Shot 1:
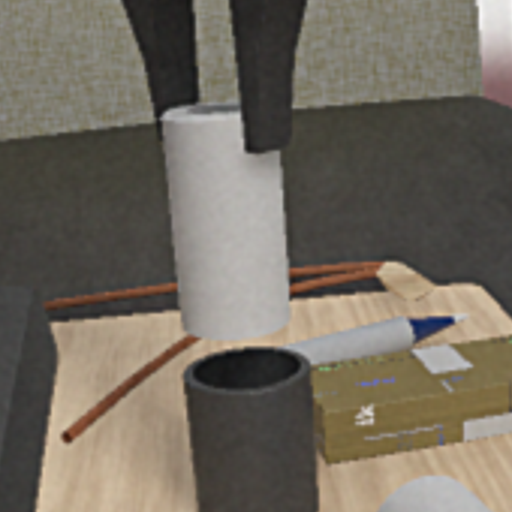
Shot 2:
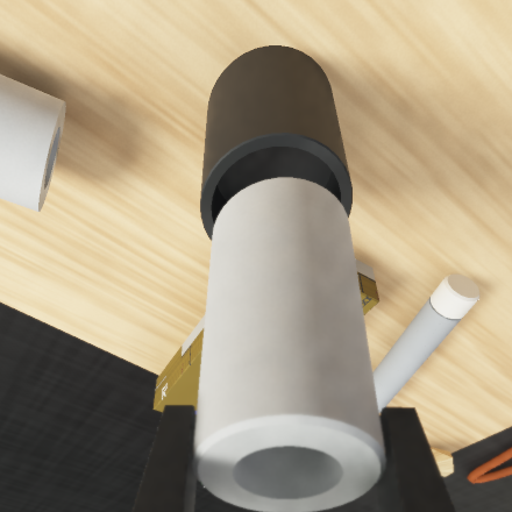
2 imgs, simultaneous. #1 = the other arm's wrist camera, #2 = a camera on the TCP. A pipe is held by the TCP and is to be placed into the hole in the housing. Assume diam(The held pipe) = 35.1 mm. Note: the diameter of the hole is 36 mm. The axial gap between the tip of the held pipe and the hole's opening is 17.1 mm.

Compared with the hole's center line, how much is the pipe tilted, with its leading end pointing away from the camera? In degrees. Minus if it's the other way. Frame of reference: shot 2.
0
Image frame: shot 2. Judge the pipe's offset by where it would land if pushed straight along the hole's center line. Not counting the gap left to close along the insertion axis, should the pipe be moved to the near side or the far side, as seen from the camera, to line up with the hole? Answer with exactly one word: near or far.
far
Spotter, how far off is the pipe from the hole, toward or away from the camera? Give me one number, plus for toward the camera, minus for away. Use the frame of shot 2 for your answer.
+2.1 mm
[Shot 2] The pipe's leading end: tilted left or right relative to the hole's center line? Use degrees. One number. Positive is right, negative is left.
1
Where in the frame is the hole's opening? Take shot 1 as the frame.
[246, 368]
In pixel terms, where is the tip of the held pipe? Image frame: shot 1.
[236, 320]
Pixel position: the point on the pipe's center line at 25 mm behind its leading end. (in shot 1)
[230, 245]
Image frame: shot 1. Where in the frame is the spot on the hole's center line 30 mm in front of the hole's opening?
[238, 280]
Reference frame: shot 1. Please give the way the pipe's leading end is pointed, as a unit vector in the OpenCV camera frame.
[0.09, 0.95, 0.32]
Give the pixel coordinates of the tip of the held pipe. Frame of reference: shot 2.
[280, 241]
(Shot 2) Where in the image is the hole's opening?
[275, 209]
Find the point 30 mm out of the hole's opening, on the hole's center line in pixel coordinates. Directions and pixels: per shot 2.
[279, 281]
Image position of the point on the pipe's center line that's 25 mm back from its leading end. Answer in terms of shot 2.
[282, 309]
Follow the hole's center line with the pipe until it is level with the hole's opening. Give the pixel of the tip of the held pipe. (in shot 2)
[277, 202]
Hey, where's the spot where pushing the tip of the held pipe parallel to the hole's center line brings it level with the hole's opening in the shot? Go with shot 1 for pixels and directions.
[240, 370]
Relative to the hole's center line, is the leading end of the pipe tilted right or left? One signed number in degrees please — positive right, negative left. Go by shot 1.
-1
